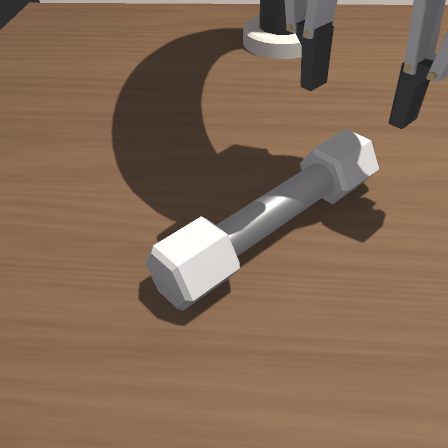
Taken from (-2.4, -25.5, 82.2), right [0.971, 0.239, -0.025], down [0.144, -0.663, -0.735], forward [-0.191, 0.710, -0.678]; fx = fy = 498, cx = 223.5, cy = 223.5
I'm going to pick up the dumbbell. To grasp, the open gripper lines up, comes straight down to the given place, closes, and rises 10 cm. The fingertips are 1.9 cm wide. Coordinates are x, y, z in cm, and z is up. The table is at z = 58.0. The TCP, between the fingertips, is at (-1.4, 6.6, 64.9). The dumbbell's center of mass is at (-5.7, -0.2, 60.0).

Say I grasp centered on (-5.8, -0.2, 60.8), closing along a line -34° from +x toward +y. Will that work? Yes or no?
No
